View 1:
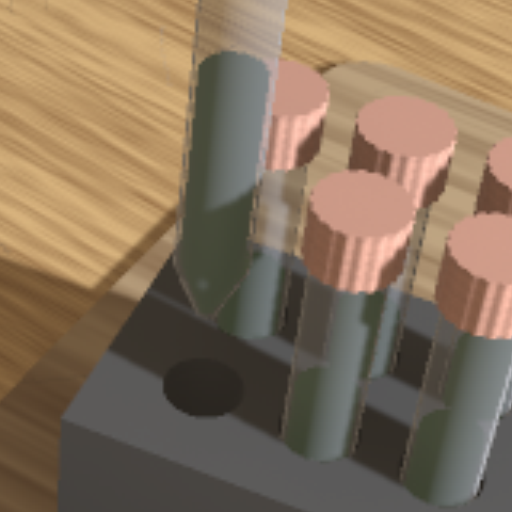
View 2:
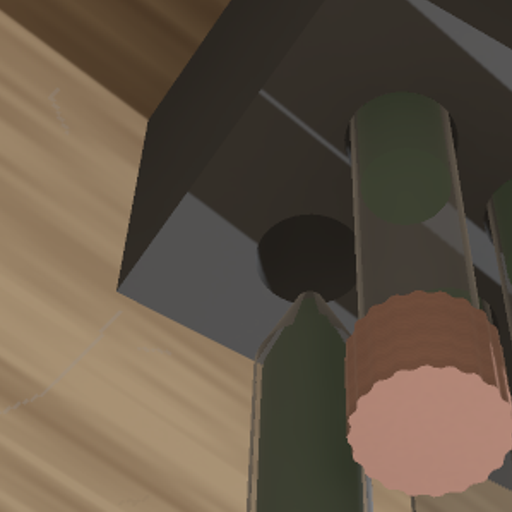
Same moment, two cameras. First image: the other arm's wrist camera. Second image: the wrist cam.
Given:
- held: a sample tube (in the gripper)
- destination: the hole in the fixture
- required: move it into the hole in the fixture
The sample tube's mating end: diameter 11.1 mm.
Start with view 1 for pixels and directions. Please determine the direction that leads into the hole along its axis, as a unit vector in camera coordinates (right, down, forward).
[-0.03, 0.73, 0.68]

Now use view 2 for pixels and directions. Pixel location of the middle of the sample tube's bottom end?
(309, 302)

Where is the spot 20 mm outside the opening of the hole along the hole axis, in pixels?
(309, 382)

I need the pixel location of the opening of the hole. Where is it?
(309, 260)

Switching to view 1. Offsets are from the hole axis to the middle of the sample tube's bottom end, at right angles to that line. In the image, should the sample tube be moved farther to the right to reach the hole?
Yes

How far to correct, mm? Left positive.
-0.9 mm

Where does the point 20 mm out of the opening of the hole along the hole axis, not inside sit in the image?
(215, 291)

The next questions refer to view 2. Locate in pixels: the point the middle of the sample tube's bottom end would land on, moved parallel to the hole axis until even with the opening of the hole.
(309, 232)

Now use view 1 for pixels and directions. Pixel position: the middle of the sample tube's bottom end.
(206, 312)

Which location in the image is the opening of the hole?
(203, 387)

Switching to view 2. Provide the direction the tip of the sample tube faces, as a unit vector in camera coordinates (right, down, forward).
[0.00, -0.39, 0.92]

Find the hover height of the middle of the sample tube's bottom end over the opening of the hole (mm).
12.1

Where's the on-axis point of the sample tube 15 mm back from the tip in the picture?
(309, 403)

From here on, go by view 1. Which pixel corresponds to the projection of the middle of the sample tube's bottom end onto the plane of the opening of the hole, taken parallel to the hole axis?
(199, 369)

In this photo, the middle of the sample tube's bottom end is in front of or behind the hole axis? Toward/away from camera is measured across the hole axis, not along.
behind

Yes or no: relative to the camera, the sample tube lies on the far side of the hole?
Yes

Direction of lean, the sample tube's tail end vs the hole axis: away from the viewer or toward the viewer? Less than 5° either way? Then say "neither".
neither
